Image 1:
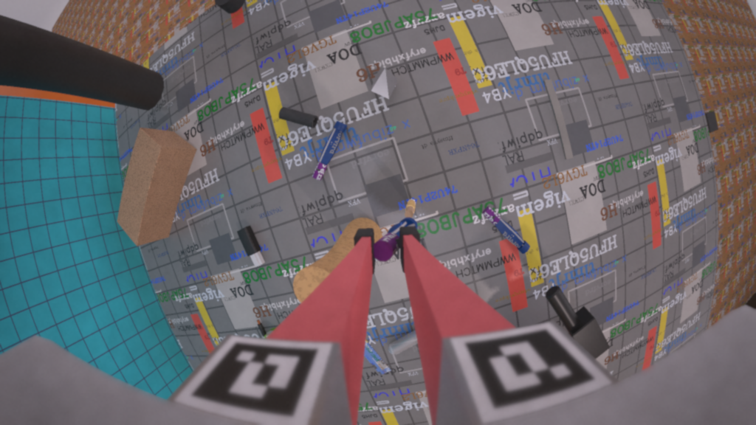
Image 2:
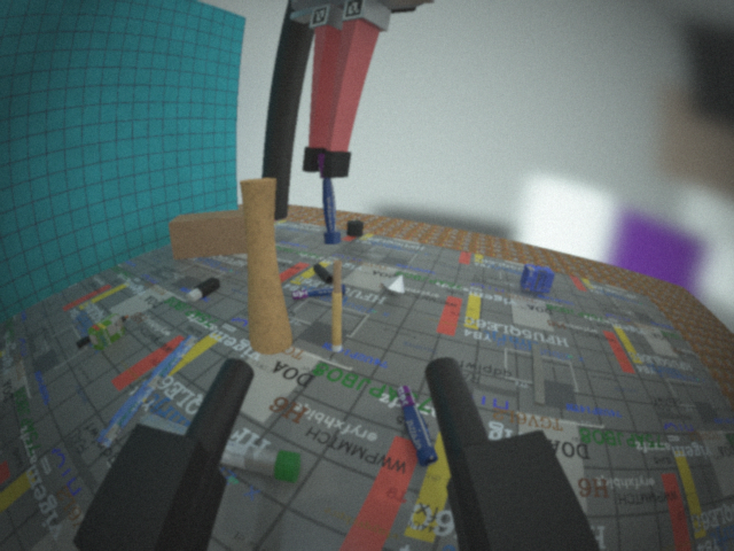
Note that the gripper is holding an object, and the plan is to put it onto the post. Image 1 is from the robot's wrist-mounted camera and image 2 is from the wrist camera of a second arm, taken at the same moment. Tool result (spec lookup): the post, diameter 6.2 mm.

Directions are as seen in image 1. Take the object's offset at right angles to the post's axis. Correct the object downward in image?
No
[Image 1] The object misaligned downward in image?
Yes
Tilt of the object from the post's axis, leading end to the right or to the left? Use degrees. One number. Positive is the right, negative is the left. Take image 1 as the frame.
9
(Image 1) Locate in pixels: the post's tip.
(409, 214)
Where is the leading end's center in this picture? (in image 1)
(408, 226)
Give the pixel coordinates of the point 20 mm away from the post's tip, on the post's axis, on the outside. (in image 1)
(408, 218)
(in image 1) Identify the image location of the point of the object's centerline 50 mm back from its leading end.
(389, 244)
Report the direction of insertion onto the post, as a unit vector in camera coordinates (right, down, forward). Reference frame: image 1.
[0.14, -0.13, 0.98]
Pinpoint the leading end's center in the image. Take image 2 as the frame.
(332, 242)
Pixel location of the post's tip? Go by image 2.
(337, 261)
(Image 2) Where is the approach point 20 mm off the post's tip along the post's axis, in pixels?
(338, 235)
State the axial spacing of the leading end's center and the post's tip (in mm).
15.9 mm
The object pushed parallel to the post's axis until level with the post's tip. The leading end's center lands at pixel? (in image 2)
(332, 263)
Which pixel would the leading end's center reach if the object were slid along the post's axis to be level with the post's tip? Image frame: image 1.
(409, 222)
